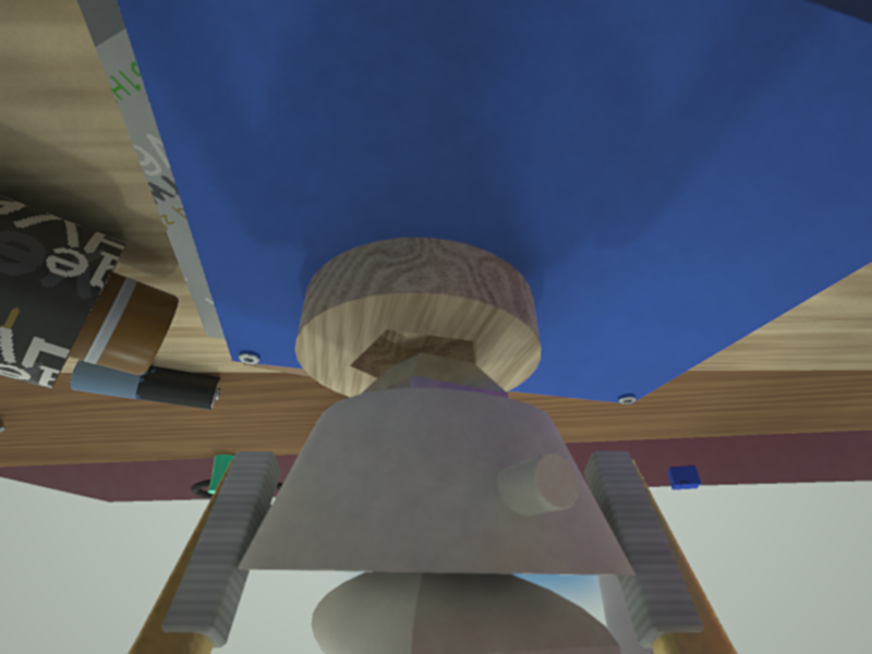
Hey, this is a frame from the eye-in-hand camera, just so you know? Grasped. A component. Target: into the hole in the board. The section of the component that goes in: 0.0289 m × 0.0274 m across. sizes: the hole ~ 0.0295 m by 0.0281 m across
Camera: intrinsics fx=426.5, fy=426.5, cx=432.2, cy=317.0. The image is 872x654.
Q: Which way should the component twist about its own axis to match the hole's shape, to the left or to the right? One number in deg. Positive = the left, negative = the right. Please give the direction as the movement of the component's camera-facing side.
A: 10

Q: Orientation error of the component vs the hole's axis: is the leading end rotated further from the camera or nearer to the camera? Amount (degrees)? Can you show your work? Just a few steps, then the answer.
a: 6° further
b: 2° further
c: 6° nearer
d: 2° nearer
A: If it were straight, the component would be seen about 64° from end-on
It's seen about 66° from end-on
Its rear end leans 66 - 64 = 2° further from the camera, so its leading end points nearer to the camera
Answer: d

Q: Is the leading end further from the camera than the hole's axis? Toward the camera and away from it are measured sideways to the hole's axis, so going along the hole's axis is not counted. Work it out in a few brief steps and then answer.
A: Leading end at [432, 372], hole at [418, 363]
Gap along the axis ≈ 6.2 mm
Pushed straight in, it lands at [432, 344]
Its miss has a component of 19.0 px nearer to the camera
Scale that way ≈ 2.23 px/mm
Offset = 19.0 / 2.23 = 8.5 mm
Answer: no
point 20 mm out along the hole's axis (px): [416, 455]
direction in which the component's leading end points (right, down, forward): [0.01, -0.86, 0.51]
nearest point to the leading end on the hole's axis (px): [418, 390]
